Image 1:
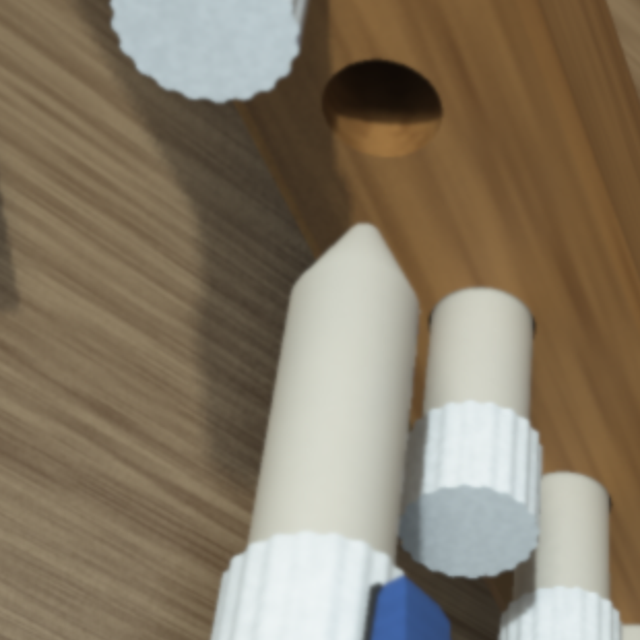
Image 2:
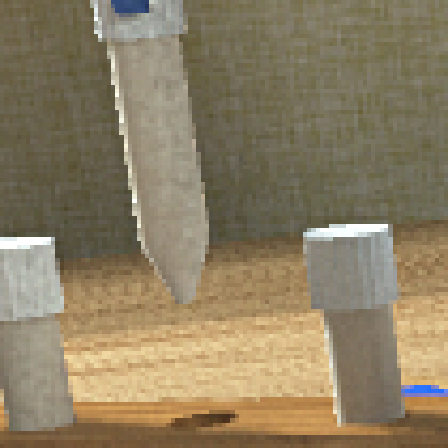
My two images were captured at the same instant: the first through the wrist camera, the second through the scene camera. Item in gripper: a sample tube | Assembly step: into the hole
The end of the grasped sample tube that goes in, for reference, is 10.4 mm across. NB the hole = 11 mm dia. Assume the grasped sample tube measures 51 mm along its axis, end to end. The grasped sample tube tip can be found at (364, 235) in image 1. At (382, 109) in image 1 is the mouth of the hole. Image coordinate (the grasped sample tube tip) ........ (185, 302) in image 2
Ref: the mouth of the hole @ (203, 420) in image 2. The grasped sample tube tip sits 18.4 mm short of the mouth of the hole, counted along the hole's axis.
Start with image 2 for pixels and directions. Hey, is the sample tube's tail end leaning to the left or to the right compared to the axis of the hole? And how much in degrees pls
right, 0.1°
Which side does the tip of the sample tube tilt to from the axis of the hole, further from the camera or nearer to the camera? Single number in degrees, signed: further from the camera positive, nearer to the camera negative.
-0.1
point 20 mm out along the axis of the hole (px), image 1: (363, 247)
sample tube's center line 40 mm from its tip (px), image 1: (316, 595)
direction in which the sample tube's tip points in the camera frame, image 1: [-0.08, -0.70, 0.71]
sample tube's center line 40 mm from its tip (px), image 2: (142, 33)
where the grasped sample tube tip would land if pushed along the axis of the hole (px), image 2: (203, 420)
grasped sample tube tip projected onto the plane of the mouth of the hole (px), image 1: (382, 109)
